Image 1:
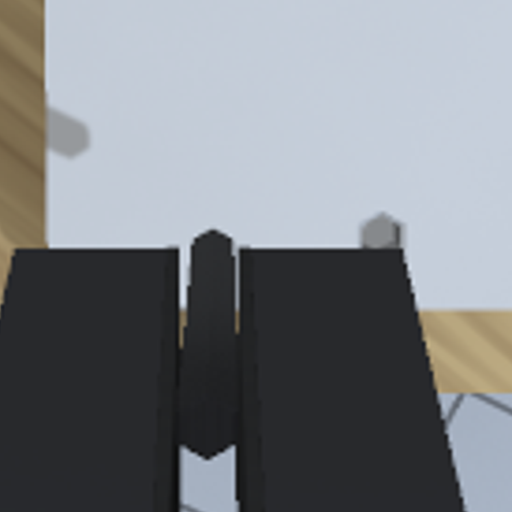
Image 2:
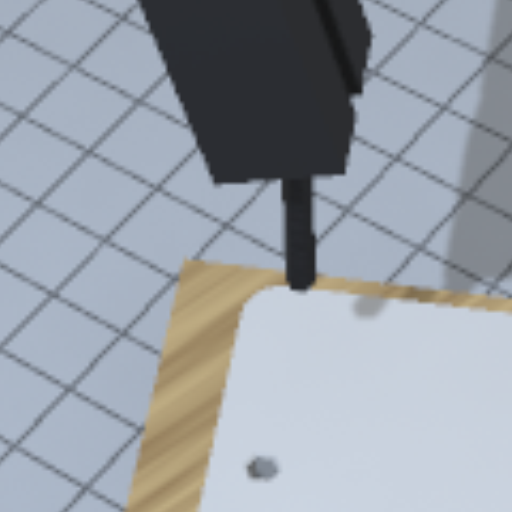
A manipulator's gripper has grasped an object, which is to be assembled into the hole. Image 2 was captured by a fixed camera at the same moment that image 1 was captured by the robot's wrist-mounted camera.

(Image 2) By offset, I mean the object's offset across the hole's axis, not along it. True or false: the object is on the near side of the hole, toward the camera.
False
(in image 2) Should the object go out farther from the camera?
No
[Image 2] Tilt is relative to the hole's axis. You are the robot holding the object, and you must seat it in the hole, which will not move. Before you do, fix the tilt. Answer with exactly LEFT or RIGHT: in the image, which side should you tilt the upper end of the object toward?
RIGHT
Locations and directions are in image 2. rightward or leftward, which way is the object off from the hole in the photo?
rightward
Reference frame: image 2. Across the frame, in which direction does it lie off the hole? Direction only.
right
